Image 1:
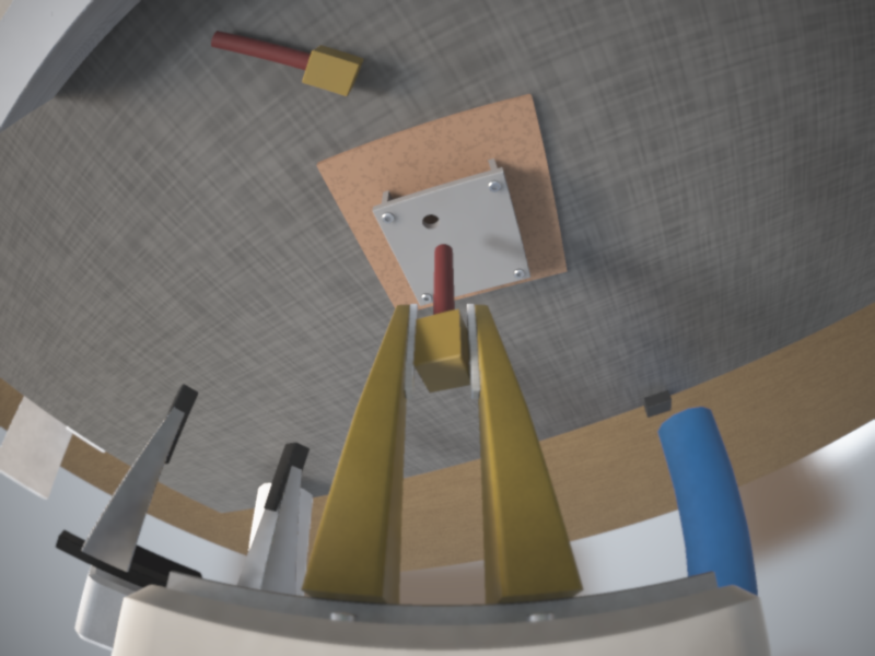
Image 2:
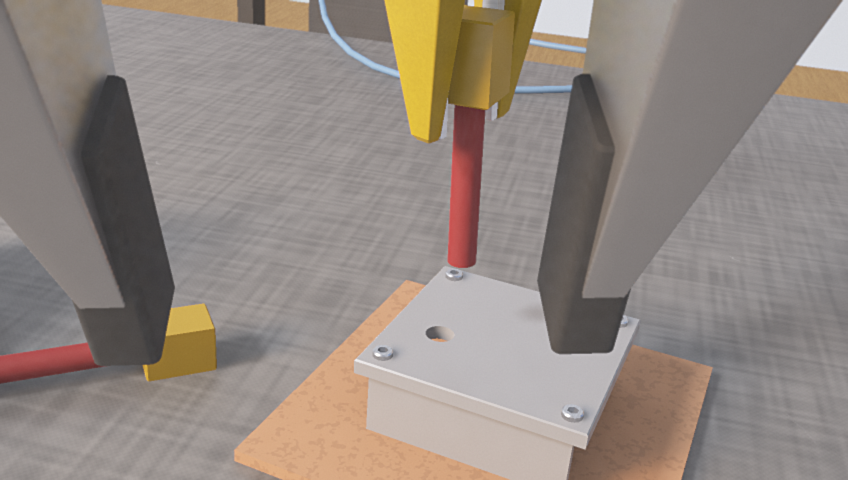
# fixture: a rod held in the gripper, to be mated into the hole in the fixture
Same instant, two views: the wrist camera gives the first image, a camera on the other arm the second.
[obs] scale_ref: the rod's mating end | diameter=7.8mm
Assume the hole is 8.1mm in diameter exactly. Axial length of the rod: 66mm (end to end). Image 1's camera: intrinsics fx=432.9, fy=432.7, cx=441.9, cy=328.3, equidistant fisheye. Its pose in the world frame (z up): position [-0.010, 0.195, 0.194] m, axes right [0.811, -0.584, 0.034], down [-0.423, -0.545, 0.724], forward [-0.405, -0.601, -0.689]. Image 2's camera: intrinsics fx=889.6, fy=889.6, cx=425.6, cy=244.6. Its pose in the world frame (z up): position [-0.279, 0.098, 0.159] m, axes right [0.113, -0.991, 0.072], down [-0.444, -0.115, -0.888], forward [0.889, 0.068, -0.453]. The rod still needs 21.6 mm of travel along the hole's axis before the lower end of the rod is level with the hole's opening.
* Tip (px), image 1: (443, 251)
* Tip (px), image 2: (461, 261)
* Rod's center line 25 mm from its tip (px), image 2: (466, 175)
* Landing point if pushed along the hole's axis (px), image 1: (442, 223)
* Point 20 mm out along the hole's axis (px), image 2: (445, 270)
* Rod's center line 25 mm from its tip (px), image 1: (443, 289)
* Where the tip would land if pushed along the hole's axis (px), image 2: (454, 329)
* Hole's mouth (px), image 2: (439, 333)
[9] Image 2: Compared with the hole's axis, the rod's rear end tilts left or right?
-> Left
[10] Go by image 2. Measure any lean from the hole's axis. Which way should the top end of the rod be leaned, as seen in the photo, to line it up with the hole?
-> Right
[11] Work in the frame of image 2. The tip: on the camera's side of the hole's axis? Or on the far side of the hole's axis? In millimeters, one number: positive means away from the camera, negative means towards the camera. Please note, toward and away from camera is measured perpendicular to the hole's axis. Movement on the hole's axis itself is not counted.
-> 3.2
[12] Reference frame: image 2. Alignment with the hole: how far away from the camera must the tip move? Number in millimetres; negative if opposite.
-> -3.2
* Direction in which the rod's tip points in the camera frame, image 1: [0.00, -0.70, 0.71]
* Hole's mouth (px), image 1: (430, 221)
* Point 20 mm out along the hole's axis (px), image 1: (431, 247)
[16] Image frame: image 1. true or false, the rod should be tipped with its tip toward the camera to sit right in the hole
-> true
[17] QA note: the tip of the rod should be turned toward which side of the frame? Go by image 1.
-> Left
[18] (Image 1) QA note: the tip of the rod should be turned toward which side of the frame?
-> Left
